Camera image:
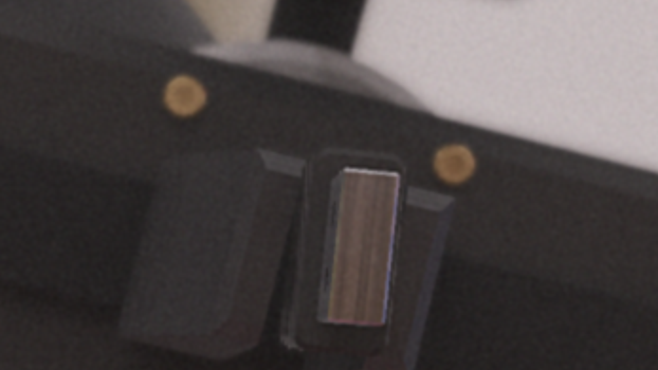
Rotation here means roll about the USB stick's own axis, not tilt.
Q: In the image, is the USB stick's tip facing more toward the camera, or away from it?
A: Toward
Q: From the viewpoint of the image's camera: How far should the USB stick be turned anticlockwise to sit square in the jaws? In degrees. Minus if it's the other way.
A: -8
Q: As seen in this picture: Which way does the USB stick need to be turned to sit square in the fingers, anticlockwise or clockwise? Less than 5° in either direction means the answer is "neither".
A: Clockwise
